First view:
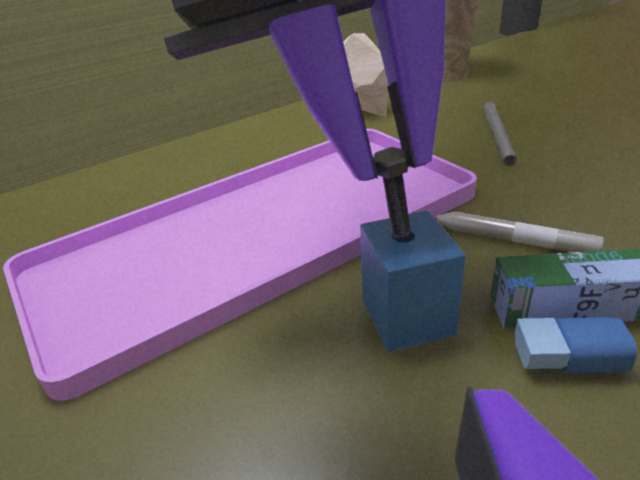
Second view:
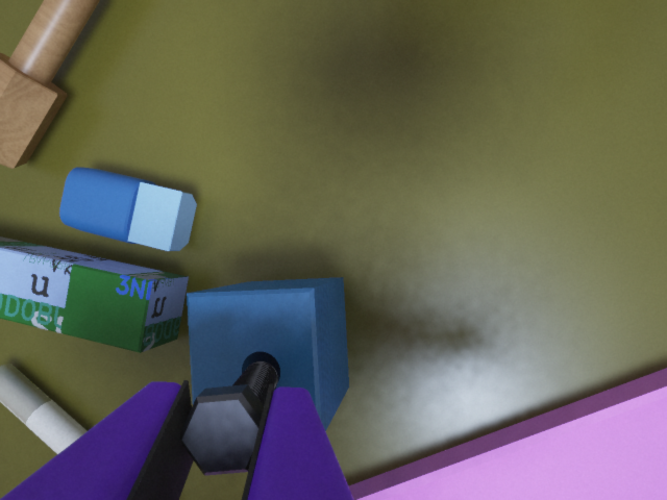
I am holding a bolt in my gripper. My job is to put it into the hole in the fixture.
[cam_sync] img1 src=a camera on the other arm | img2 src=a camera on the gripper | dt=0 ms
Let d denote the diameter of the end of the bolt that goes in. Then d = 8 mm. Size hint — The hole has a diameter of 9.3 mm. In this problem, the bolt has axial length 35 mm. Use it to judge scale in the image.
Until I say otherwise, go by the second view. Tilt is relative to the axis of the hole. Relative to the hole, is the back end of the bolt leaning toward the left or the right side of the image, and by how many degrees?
Toward the right side, 8.3 degrees
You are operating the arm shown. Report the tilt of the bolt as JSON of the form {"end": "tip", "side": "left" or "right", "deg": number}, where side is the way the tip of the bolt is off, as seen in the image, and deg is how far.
{"end": "tip", "side": "left", "deg": 8.3}
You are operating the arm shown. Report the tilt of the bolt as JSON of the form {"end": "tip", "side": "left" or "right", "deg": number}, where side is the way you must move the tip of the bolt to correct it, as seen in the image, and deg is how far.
{"end": "tip", "side": "right", "deg": 8.3}
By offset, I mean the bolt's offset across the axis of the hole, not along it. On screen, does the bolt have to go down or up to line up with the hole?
Up
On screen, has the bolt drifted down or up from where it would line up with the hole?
Down
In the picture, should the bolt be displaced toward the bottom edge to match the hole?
No
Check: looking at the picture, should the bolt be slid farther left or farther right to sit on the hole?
Farther left
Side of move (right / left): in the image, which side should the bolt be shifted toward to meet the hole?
Left
